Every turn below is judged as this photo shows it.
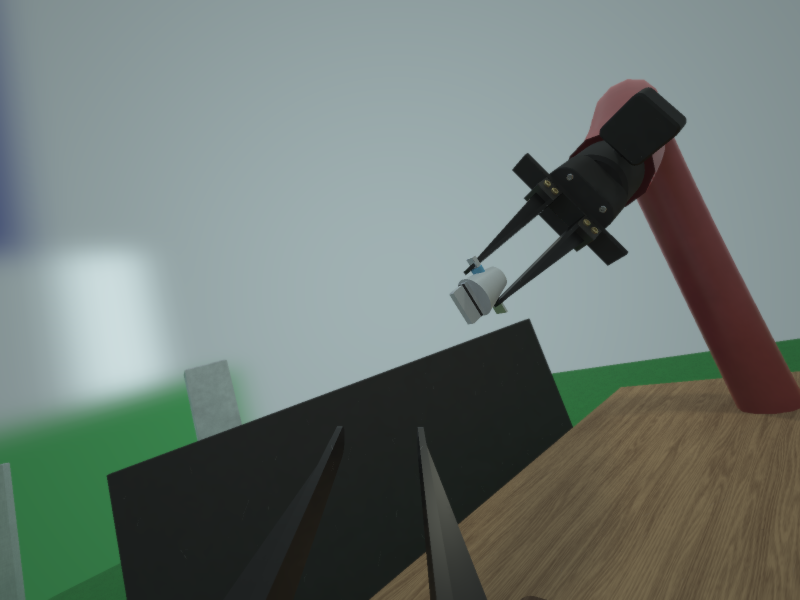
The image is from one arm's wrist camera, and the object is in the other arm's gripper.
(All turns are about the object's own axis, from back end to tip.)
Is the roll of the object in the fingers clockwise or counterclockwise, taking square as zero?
clockwise

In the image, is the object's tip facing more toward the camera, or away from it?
toward

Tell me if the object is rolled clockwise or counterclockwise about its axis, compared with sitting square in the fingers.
clockwise
